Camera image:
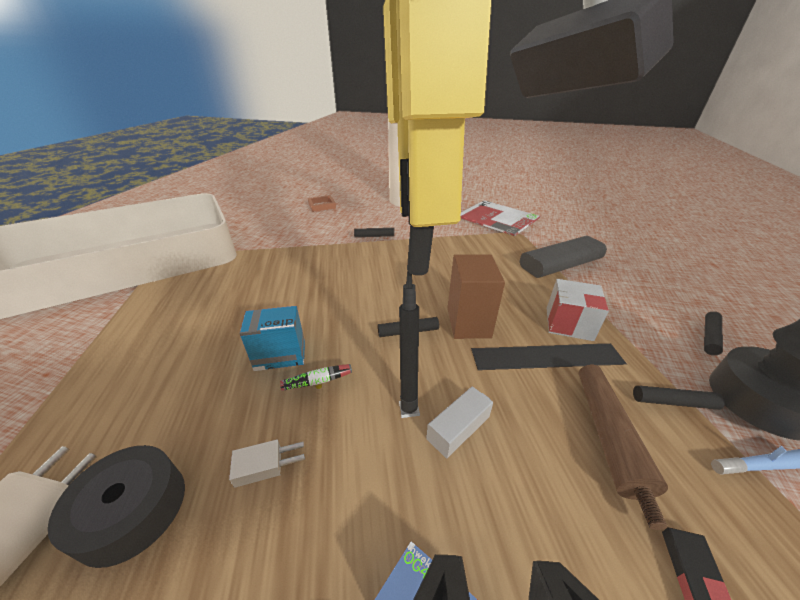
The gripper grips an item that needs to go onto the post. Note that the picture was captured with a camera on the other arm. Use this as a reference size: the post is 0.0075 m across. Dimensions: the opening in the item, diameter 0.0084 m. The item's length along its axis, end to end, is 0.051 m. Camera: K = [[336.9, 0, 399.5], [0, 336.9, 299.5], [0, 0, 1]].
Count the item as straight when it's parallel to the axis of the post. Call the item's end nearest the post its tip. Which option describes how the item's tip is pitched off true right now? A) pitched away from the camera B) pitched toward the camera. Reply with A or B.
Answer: A
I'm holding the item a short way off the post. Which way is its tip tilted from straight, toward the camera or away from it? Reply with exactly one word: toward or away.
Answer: away
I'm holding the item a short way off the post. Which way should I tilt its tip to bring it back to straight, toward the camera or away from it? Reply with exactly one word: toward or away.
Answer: toward
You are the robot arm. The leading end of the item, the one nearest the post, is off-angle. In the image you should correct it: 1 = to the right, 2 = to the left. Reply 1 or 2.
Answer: 1
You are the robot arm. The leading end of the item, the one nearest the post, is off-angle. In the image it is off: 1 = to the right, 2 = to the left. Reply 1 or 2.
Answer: 2
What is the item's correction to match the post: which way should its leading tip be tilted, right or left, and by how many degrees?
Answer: Right, 4 degrees
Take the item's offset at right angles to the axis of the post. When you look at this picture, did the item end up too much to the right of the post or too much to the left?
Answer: right
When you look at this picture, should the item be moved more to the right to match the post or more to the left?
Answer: left
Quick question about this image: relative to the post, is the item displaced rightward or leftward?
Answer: It's displaced rightward.
